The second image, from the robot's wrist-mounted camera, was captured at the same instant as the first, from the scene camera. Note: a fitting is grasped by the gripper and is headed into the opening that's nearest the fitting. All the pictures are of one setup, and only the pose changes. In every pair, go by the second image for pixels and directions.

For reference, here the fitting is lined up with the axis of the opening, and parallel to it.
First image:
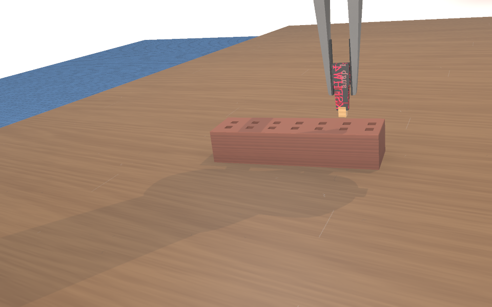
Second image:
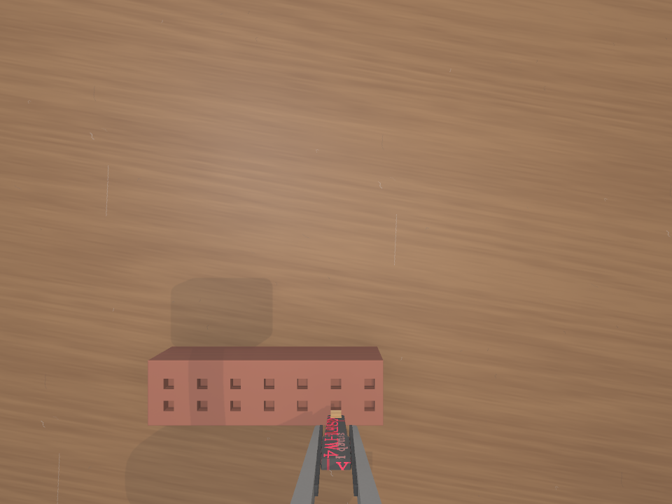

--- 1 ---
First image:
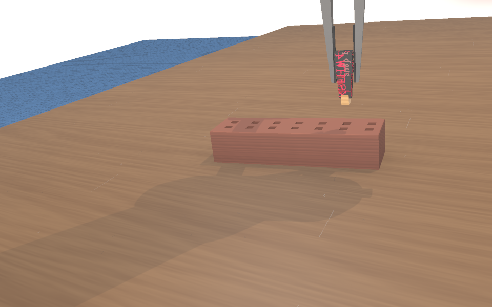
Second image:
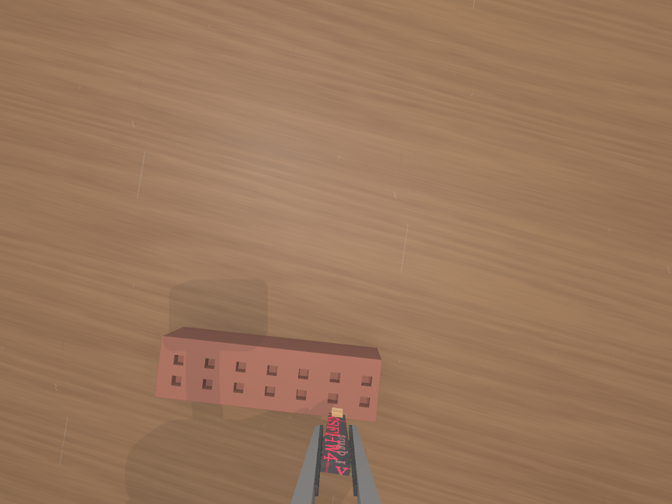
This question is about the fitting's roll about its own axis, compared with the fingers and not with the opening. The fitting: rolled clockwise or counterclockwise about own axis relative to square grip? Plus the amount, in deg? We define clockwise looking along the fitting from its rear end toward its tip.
clockwise, 8°
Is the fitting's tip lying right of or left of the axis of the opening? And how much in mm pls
right, 2.6 mm
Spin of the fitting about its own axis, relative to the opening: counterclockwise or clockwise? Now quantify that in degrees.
clockwise, 3°
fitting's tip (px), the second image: (336, 412)
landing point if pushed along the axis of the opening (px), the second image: (337, 397)
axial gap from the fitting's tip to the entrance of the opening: 20.3 mm
